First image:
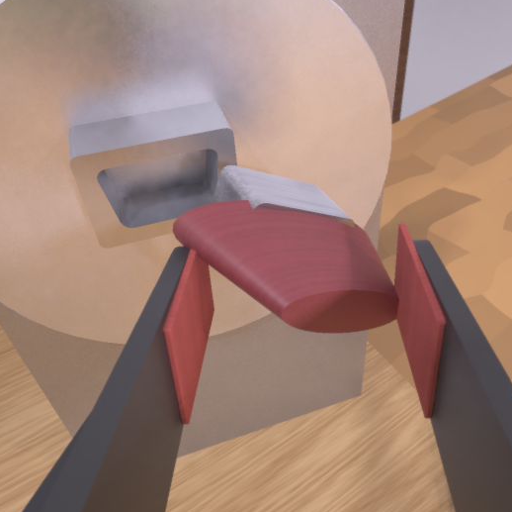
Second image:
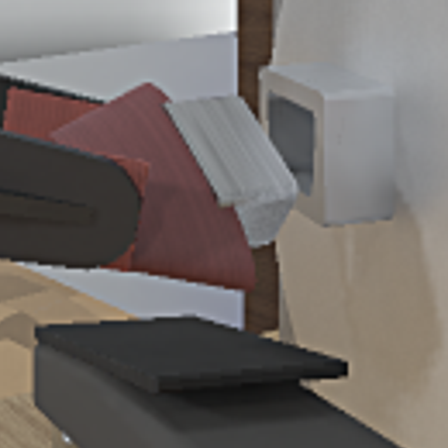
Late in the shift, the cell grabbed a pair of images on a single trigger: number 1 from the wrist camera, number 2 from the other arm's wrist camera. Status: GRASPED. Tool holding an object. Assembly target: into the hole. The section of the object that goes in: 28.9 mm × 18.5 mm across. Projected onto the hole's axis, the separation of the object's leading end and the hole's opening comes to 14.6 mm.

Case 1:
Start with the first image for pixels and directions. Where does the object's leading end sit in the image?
(258, 206)

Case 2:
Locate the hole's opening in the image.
(164, 190)

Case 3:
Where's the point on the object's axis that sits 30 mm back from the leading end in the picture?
(324, 283)

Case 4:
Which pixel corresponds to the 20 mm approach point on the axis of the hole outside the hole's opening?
(178, 239)

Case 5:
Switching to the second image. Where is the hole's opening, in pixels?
(290, 143)

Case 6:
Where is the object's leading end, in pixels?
(257, 172)

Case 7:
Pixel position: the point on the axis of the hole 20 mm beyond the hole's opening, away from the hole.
(200, 151)

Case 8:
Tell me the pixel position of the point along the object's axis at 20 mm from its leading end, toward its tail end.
(166, 185)

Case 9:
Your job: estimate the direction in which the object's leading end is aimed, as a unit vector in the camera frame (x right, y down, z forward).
[0.90, -0.11, 0.42]

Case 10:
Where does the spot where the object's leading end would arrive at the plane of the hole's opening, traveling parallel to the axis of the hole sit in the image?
(326, 165)

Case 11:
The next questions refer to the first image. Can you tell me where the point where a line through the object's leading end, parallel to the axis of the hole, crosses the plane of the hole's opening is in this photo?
(242, 174)

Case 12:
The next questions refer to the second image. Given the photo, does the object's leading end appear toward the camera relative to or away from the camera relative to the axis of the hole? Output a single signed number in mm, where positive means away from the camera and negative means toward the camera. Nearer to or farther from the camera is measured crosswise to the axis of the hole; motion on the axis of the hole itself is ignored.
-20

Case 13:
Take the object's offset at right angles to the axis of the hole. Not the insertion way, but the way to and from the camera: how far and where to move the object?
20 mm farther from the camera

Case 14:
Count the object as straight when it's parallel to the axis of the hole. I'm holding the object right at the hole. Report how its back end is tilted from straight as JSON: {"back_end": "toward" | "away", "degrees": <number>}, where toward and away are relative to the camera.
{"back_end": "toward", "degrees": 10}

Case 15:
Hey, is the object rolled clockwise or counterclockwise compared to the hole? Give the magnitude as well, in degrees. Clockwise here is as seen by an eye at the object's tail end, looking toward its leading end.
clockwise, 32°
